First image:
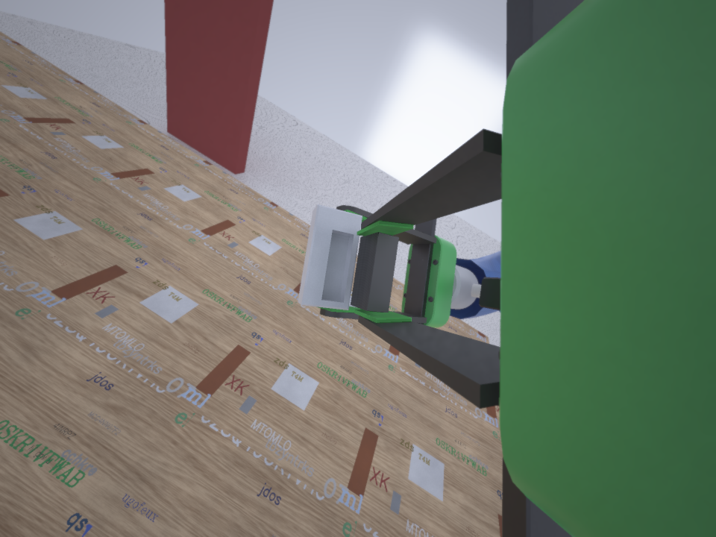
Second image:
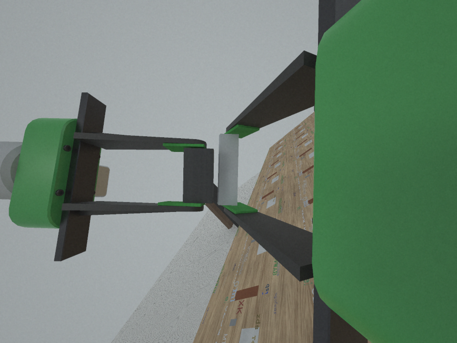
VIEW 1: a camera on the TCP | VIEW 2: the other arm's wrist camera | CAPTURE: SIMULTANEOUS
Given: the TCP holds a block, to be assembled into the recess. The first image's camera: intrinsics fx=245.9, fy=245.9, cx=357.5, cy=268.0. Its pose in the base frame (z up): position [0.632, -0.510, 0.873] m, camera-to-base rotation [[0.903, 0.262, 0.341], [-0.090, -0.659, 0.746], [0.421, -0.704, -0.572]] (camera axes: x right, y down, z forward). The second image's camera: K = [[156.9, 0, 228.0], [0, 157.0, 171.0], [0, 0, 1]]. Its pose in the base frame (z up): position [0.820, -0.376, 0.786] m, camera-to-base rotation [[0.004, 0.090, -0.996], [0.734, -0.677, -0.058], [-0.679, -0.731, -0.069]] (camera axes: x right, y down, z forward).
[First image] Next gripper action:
Swing the block's tail end 3.5 degrees to the near side, pivoting on its leading end. Shift the block 4 mm toward the top of the picture and 17 mm to the near side. Then guide it straight in.
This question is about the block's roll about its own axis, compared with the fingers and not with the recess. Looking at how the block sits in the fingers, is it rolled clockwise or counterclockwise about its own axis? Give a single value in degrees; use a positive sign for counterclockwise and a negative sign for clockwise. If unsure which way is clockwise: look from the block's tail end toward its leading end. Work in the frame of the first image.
-6.8
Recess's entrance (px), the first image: (338, 266)
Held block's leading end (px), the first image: (364, 272)
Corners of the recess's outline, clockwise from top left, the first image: (332, 229), (353, 234), (343, 302), (321, 299)
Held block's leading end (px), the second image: (213, 175)
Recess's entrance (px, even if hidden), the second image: (218, 174)
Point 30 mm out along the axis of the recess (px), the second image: (186, 173)
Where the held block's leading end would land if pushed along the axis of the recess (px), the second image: (217, 175)
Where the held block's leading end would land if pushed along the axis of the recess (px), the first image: (362, 272)
